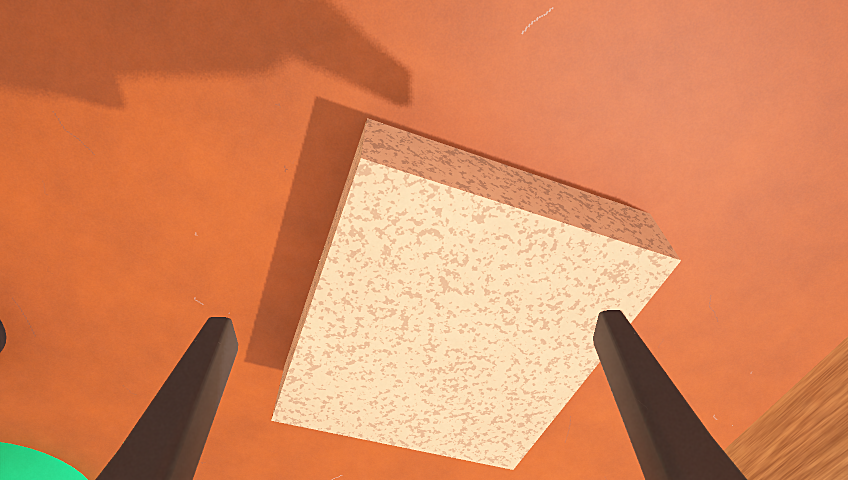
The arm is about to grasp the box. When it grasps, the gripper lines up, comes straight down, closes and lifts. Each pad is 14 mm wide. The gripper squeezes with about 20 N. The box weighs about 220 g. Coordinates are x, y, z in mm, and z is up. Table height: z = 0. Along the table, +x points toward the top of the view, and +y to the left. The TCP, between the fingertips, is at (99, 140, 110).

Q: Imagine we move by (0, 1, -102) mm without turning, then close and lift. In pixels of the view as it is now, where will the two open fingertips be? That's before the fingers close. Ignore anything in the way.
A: (292, 163) and (527, 160)

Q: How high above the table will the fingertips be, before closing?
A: 8 mm

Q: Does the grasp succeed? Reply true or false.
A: false
